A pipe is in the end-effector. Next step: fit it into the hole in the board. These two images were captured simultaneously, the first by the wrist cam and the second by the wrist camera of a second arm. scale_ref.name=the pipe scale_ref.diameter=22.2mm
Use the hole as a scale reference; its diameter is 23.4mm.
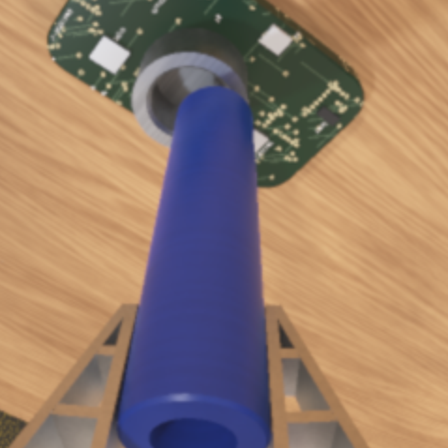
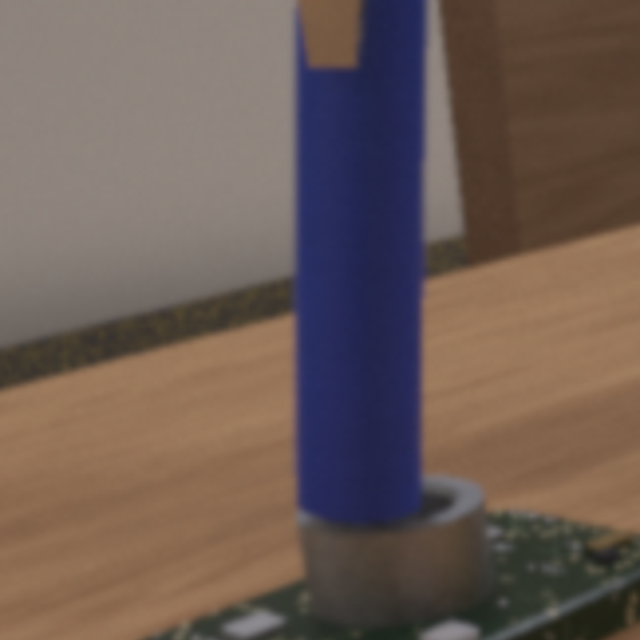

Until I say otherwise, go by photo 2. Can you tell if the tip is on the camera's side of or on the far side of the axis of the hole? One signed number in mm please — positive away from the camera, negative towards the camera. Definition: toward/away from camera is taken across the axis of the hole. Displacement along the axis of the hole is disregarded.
-6
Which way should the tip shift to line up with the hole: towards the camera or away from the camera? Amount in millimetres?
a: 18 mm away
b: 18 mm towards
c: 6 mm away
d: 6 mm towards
c
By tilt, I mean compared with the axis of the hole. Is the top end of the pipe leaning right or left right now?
Right
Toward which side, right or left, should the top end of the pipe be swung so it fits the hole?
left
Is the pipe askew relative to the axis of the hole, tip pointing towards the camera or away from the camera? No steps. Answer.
Away
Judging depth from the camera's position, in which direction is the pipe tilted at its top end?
Toward the camera's position
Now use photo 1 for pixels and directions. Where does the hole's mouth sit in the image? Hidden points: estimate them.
(189, 104)
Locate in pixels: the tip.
(214, 121)
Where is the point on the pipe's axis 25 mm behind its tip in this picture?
(211, 164)
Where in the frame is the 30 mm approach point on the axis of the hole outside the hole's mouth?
(181, 168)
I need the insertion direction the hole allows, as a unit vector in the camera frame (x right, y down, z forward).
[0.02, -0.58, 0.81]
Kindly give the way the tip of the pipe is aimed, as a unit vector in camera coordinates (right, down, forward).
[0.02, -0.47, 0.88]
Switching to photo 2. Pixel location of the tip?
(358, 501)
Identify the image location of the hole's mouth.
(389, 504)
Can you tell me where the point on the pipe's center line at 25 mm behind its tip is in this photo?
(358, 364)
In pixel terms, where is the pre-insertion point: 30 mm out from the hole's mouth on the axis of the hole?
(368, 342)
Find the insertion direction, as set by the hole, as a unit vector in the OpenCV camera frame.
[0.10, 0.97, 0.20]
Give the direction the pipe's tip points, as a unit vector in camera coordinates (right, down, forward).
[-0.03, 0.98, 0.22]
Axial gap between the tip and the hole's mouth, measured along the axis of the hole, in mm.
3 mm
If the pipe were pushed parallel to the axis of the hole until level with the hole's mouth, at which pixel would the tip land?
(360, 518)
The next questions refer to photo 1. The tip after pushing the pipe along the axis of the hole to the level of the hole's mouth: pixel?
(215, 115)
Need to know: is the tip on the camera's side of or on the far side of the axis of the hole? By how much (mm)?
Far side, 3 mm
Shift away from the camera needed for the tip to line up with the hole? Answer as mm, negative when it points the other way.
-3
